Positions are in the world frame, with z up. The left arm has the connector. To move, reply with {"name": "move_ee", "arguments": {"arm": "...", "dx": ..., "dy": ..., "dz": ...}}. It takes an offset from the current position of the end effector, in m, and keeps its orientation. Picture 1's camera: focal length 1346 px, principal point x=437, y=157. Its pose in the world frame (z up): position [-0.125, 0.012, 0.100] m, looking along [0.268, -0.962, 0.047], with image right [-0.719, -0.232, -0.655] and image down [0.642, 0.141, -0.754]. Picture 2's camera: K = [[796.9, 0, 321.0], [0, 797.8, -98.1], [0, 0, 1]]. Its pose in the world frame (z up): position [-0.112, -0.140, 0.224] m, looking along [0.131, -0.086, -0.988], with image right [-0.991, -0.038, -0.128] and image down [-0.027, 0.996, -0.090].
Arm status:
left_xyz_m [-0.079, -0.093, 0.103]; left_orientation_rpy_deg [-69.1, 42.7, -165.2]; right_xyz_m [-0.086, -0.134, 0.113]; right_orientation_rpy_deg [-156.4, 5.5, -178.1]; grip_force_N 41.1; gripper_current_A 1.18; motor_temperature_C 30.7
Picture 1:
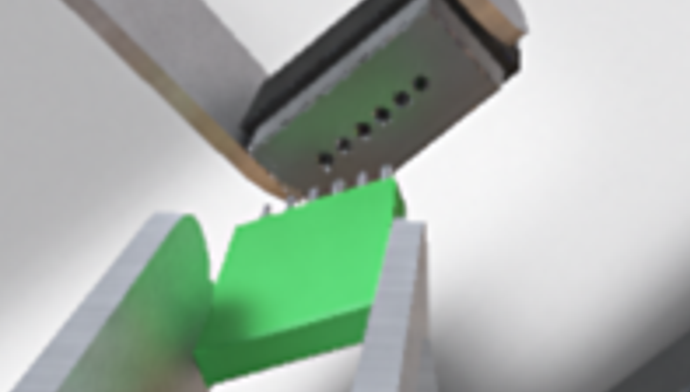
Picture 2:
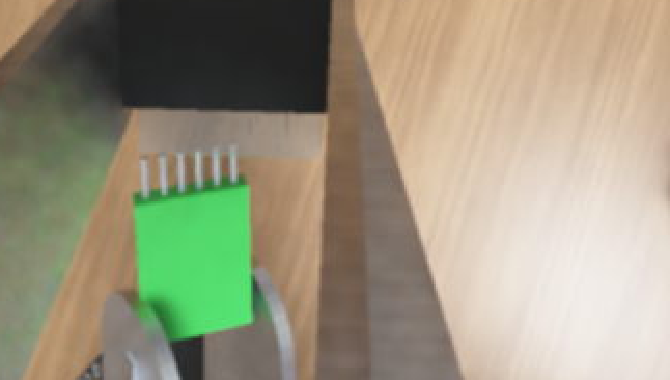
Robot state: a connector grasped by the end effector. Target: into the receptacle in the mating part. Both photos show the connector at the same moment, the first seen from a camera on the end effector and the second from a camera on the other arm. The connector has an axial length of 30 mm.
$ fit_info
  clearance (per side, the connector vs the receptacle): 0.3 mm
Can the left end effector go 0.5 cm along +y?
{"name": "move_ee", "arguments": {"arm": "left", "dx": 0.000, "dy": 0.005, "dz": 0.000}}
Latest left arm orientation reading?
[-69.1, 42.7, -165.2]
